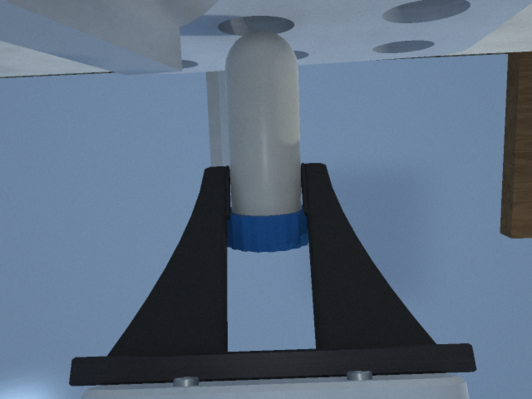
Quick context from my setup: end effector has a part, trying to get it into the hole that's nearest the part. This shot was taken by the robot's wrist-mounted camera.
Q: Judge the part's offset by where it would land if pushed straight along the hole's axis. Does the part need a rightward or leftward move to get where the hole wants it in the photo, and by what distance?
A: Leftward, 0.9 mm
